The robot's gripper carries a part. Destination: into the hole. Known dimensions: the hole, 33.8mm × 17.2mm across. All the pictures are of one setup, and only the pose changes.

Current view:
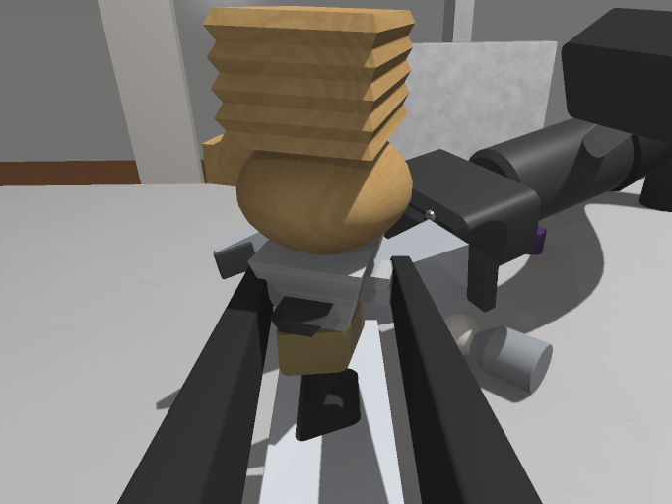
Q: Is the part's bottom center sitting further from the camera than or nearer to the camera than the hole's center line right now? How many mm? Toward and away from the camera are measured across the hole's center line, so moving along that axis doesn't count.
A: Further, 6.1 mm
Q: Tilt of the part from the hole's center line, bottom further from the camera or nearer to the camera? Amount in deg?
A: Further, 2 degrees
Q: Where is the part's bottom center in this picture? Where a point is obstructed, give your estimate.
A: x=327, y=343
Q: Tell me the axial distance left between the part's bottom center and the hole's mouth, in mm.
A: 13.9 mm

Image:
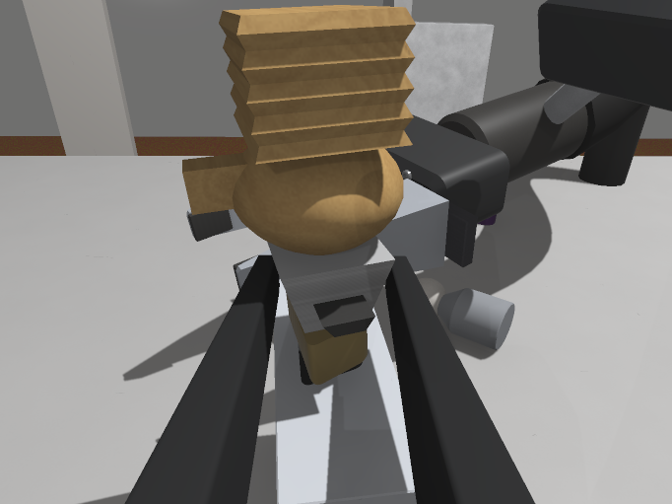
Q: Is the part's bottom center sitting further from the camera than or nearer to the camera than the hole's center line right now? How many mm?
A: Nearer, 2.8 mm
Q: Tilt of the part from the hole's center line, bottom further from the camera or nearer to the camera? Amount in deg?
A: 0 degrees
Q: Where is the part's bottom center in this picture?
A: x=328, y=342
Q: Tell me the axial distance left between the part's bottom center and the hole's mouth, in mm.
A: 2.4 mm

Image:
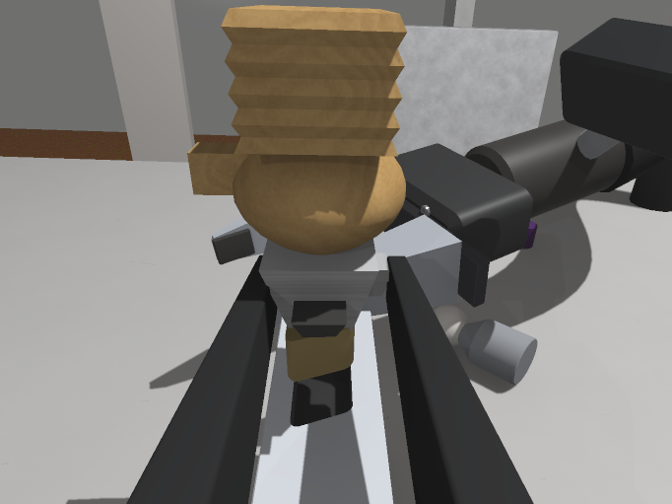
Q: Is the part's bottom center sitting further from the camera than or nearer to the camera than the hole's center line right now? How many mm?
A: 0.0 mm
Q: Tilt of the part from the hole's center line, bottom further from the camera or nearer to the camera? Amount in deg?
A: 0 degrees
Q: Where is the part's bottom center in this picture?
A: x=322, y=343
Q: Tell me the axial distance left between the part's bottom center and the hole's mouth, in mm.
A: 15.0 mm

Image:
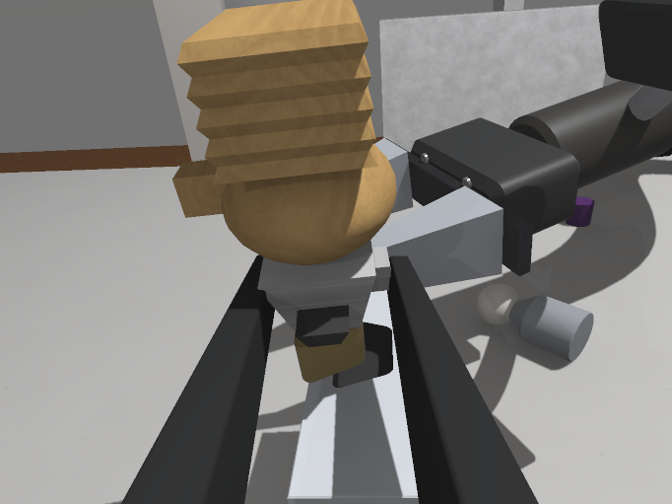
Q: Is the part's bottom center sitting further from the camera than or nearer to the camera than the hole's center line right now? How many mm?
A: Nearer, 5.6 mm
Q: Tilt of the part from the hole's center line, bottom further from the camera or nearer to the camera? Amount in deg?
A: Further, 5 degrees
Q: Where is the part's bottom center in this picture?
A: x=334, y=339
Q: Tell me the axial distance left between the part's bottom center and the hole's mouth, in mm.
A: 9.0 mm

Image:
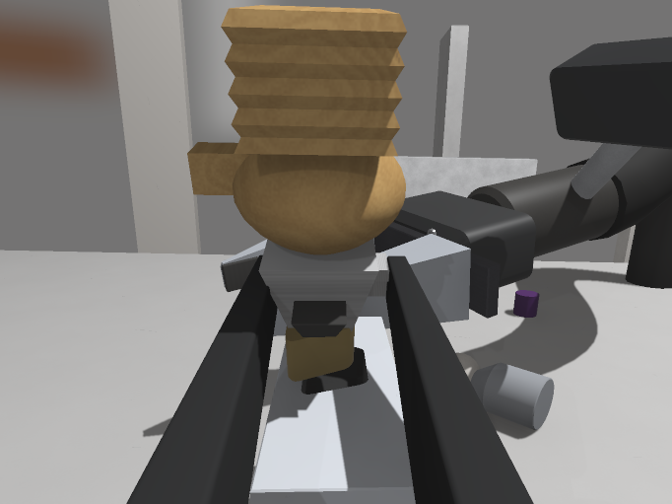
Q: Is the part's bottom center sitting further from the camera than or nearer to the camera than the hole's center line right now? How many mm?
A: Further, 2.9 mm
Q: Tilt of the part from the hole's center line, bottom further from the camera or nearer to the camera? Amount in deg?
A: Further, 14 degrees
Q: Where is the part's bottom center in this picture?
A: x=322, y=343
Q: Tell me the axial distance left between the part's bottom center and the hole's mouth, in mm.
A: 5.2 mm

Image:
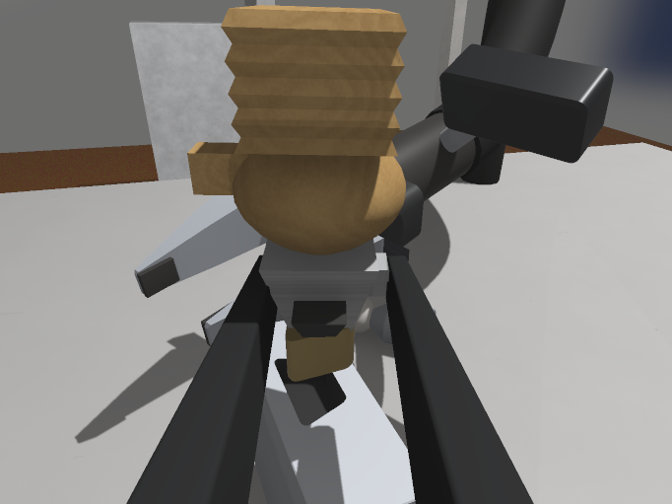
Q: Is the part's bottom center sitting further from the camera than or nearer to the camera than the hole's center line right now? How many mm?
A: Nearer, 12.7 mm
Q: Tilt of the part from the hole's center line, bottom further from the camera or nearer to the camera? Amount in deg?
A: 0 degrees
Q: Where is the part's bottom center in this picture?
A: x=322, y=343
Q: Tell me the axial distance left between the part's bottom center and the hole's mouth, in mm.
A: 26.4 mm

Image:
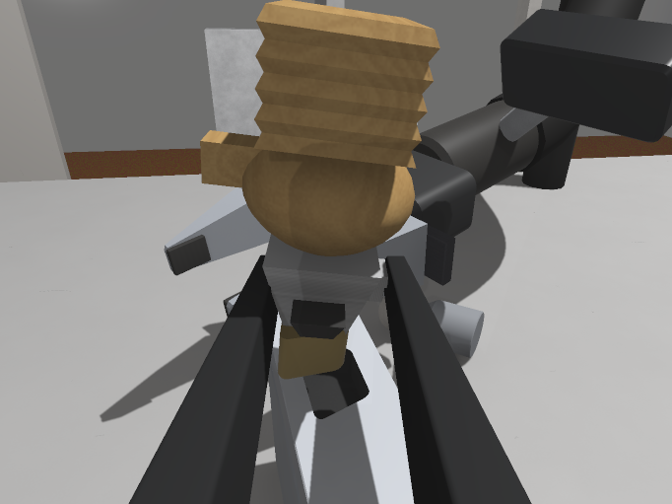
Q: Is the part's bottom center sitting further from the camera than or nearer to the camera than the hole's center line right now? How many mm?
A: Nearer, 0.8 mm
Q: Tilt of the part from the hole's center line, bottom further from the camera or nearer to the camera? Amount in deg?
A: Further, 2 degrees
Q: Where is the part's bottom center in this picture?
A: x=312, y=342
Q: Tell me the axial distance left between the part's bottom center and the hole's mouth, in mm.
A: 12.5 mm
